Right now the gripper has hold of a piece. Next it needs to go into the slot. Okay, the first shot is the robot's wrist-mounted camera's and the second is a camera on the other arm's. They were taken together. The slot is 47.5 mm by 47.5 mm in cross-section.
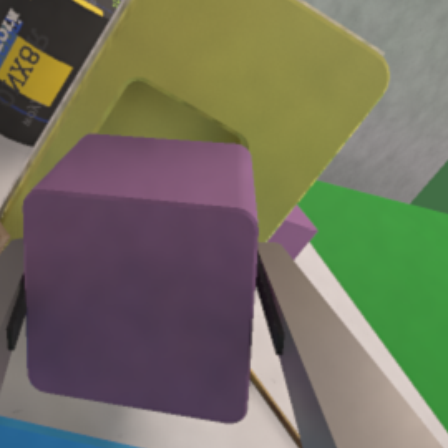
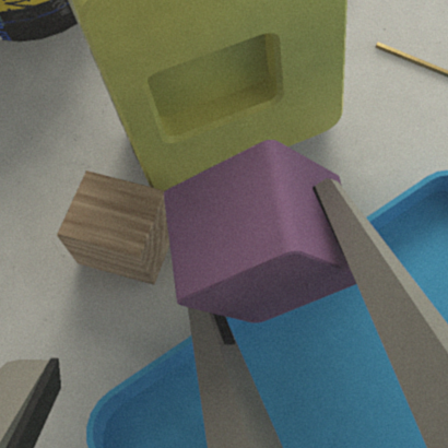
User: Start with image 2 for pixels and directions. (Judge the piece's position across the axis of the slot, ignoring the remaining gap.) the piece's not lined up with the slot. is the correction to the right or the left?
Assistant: to the right

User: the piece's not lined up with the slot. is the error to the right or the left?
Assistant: to the left

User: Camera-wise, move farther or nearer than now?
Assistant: Farther

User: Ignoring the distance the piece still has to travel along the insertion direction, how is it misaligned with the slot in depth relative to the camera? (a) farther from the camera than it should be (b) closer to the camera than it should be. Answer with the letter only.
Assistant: b

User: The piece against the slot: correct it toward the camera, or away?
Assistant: away

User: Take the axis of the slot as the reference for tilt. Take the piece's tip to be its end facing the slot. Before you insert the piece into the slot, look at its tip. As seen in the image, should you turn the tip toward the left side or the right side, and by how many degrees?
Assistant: The left side, 11 degrees

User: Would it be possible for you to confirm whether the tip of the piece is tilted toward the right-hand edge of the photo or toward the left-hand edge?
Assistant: It is tilted toward the right-hand edge.

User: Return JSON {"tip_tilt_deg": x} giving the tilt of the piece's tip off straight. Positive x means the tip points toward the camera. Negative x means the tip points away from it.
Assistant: {"tip_tilt_deg": -2}

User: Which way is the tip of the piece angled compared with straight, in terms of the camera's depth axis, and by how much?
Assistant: Away from the camera, 2°

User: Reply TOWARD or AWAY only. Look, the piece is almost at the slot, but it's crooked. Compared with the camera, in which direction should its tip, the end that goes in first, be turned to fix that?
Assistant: TOWARD

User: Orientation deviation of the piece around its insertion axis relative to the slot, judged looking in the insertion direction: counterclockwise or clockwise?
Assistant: counterclockwise

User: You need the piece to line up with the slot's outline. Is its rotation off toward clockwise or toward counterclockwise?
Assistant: It's off toward counterclockwise.
